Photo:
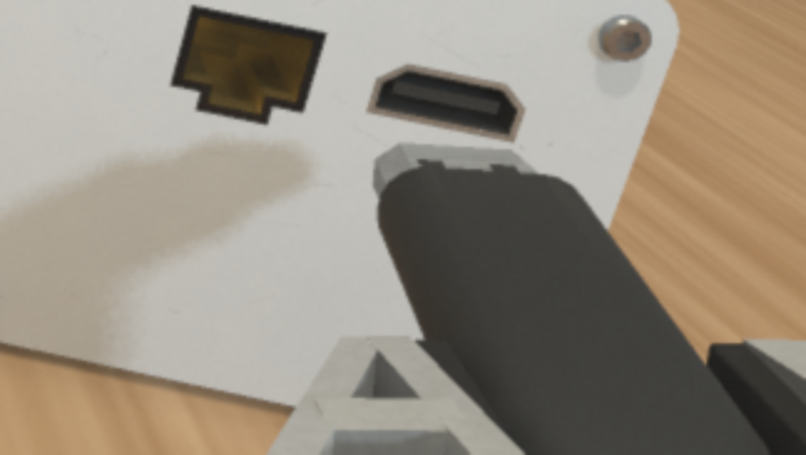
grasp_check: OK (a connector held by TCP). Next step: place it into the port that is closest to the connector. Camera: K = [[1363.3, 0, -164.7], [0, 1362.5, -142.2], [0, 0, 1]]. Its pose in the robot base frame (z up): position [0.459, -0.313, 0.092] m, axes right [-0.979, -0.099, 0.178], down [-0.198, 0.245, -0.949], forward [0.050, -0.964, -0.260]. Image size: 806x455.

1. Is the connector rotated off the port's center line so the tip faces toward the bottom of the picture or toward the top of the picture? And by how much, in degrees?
0°
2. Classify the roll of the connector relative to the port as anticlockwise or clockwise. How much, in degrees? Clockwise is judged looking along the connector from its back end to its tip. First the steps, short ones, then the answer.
Across its tip, its midline runs from [373, 161] to [533, 172]
Matched to the port, that would run from [376, 148] to [530, 185]
So it's rolled about 11° anticlockwise
Final answer: Anticlockwise, 11°
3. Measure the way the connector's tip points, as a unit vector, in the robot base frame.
[-0.08, -1.00, 0.01]
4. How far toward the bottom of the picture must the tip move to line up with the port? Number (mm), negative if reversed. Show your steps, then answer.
Tip at [452, 167], port at [448, 100]
Gap along the axis ≈ 18.3 mm
Pushed straight in, it lands at [394, 87]
Its miss has a component of 11.5 px toward the top of the picture
Scale that way ≈ 8.77 px/mm
Offset = 11.5 / 8.77 = 1.3 mm
Final answer: +1.3
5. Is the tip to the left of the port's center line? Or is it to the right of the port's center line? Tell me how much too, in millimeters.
Left, 5.7 mm
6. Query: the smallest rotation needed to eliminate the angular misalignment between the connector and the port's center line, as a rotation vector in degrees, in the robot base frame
[0, 0, 5]
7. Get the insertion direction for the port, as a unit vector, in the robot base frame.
[0.00, -1.00, 0.00]
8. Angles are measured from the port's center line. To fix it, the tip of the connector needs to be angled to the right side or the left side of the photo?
It needs to be angled to the left side.
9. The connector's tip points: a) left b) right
b
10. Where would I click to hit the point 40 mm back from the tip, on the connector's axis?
[608, 443]
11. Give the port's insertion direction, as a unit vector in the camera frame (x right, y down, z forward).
[0.10, -0.25, 0.96]
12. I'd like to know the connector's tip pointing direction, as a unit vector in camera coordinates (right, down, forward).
[0.18, -0.24, 0.96]
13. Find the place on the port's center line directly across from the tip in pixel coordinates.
[514, 182]
